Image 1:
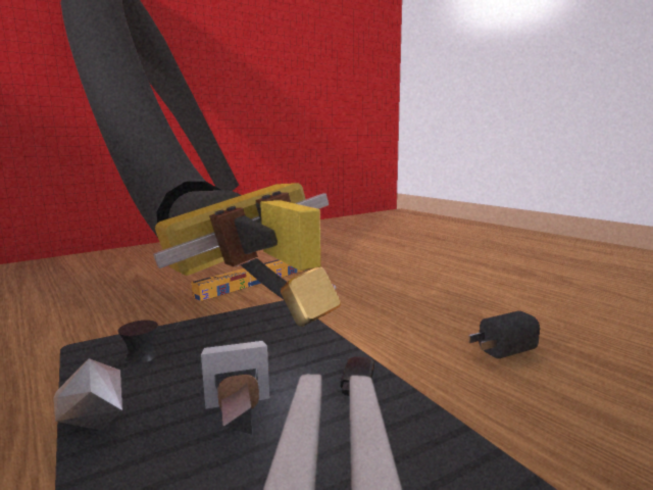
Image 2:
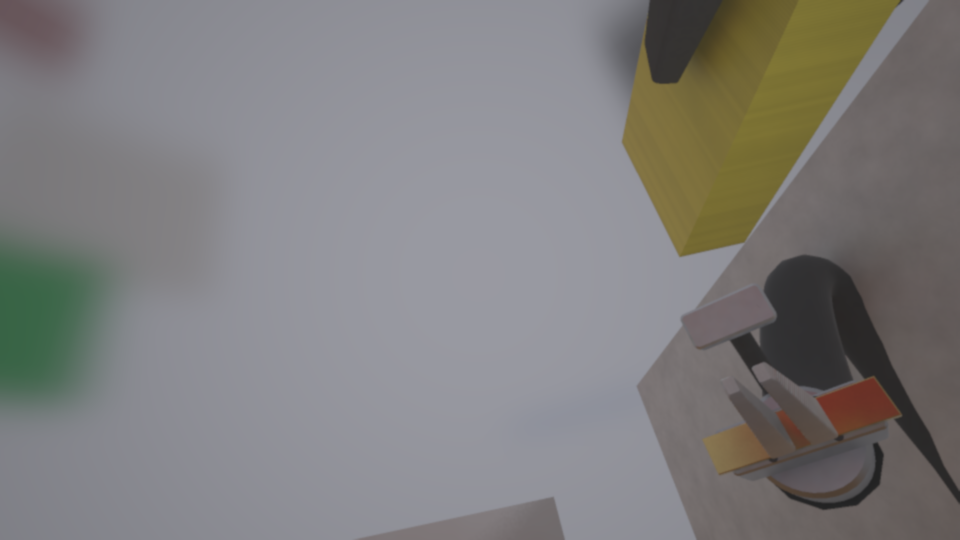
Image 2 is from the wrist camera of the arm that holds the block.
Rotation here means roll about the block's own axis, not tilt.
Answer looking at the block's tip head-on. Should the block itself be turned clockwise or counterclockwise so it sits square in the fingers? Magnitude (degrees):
12.4 deg counterclockwise
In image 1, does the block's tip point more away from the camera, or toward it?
toward
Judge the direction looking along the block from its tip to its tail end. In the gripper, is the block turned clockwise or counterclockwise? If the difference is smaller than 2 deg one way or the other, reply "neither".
clockwise
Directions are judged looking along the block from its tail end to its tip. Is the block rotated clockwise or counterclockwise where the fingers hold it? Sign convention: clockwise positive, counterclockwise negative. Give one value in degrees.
-12.4
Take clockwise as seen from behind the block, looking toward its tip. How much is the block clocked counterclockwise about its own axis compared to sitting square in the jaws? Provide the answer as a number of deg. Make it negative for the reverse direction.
12.4
